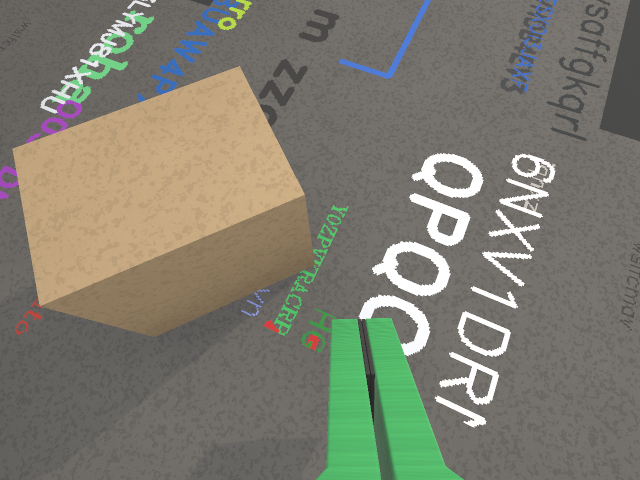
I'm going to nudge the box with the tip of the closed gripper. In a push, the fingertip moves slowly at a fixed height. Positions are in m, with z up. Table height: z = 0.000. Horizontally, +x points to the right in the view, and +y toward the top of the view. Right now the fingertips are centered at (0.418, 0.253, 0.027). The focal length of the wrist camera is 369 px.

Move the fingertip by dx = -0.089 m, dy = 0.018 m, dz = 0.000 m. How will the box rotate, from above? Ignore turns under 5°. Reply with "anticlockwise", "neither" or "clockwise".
clockwise

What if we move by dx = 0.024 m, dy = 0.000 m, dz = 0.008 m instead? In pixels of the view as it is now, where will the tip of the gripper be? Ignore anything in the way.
(438, 343)

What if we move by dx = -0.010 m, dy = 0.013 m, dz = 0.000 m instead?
(331, 308)

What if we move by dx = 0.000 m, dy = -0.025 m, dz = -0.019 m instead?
(360, 422)

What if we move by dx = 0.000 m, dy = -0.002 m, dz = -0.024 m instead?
(356, 356)
